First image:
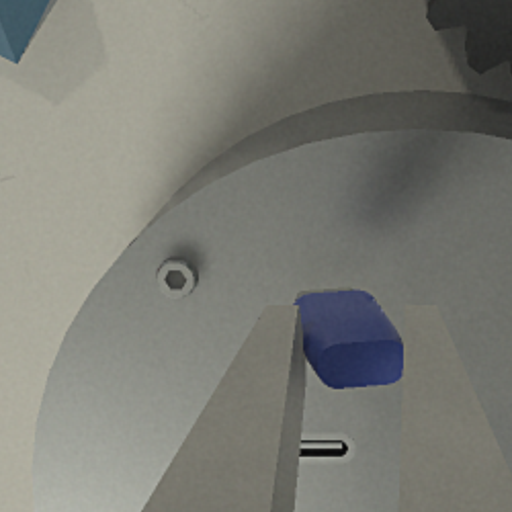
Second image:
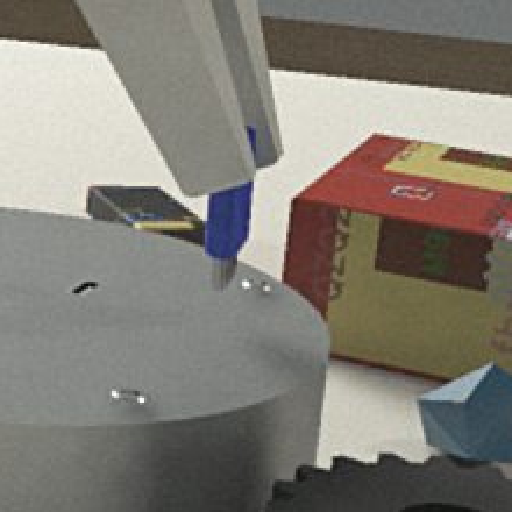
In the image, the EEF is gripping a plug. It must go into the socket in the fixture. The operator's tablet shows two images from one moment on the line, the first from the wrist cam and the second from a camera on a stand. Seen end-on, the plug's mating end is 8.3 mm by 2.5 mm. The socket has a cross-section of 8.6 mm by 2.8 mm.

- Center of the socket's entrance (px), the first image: (319, 448)
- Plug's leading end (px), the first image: (325, 297)
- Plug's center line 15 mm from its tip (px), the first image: (344, 330)
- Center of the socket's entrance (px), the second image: (85, 288)
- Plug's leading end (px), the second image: (223, 280)
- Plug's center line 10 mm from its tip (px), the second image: (227, 230)
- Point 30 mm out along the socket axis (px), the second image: (101, 126)
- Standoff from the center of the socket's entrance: 8 mm
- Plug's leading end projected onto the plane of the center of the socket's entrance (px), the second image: (219, 322)
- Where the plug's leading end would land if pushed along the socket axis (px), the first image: (330, 280)
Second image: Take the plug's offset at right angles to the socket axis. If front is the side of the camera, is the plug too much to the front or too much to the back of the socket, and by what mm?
Too much to the front, 10 mm.
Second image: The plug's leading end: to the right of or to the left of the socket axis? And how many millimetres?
24 mm right
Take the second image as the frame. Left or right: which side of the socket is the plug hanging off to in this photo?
right
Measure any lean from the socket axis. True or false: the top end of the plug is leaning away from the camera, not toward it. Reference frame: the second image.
False
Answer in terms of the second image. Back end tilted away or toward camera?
toward
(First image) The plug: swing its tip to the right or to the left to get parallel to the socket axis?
Right
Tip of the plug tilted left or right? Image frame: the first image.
Left
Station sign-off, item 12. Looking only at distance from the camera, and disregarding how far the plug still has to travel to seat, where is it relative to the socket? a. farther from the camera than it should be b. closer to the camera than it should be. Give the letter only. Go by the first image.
b
